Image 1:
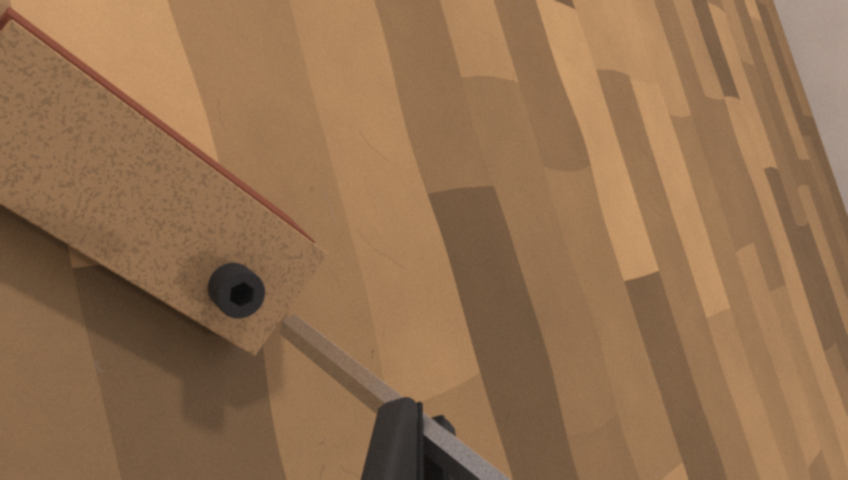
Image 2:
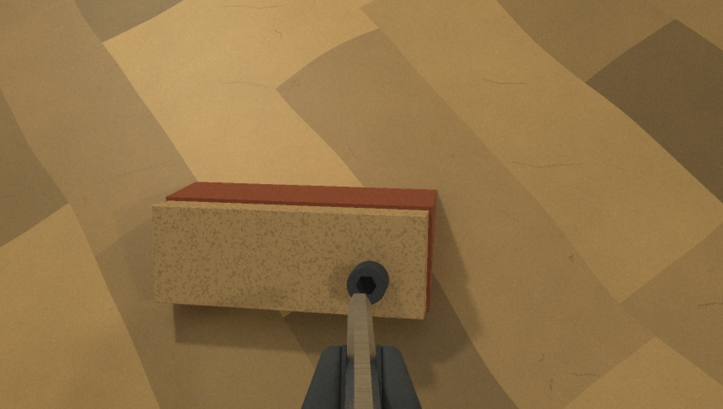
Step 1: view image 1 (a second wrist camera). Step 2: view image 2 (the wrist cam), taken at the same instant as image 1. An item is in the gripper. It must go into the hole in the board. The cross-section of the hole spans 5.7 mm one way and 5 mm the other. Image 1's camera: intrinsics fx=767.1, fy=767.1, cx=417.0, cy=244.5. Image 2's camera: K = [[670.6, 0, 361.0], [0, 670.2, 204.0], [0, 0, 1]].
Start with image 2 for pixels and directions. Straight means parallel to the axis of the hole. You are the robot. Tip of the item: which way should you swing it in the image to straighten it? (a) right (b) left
a
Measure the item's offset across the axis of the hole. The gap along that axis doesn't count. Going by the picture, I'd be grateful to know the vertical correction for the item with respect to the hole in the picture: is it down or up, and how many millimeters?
Down, 1.5 mm
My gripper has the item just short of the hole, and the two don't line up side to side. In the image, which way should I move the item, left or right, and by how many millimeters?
Left, 1.9 mm
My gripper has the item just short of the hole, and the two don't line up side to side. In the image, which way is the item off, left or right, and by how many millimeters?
Right, 1.9 mm
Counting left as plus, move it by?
1.9 mm
